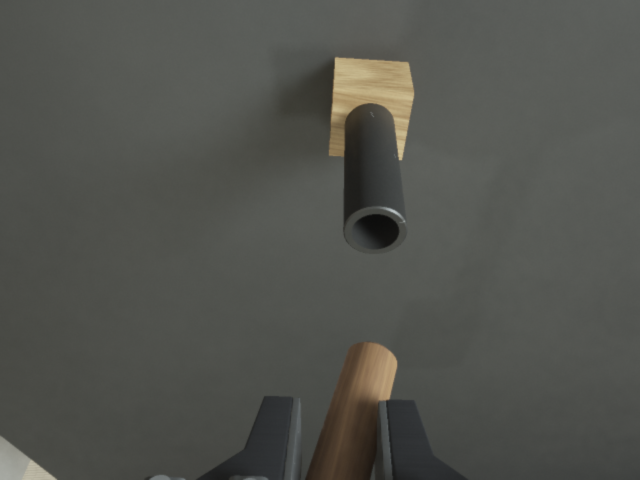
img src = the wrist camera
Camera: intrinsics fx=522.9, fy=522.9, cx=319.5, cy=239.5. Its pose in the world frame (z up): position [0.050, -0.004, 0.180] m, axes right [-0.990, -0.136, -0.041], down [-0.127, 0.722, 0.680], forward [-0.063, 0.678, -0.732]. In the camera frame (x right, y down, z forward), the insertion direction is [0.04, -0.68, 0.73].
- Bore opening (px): (375, 232)
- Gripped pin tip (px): (373, 353)
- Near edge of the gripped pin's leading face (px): (373, 342)
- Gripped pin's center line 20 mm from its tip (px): (353, 424)
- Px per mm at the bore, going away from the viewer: 2.8
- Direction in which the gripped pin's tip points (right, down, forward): [0.29, -0.61, 0.73]
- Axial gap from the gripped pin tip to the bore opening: 27 mm
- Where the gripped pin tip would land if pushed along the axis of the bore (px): (370, 272)
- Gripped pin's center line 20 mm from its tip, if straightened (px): (376, 431)
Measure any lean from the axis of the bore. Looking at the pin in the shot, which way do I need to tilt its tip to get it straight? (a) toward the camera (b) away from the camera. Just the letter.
a
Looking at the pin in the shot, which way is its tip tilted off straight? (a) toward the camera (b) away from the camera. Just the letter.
b
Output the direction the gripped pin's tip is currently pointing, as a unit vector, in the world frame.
[-0.26, 0.01, -0.97]
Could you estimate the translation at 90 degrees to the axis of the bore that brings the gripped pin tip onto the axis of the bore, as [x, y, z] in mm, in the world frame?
[1.8, -15.3, 0.0]
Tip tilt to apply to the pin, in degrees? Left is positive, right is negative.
+14°
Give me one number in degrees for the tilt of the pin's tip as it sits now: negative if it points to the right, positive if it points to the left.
-14°
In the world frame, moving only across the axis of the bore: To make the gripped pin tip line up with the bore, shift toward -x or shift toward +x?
+x
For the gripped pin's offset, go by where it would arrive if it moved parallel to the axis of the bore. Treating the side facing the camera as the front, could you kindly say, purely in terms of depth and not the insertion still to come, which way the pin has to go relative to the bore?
Toward the front
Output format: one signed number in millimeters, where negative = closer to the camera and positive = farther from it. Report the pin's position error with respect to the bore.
15
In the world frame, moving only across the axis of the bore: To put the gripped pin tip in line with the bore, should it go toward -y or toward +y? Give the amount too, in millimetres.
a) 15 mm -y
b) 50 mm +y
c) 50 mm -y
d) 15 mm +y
a
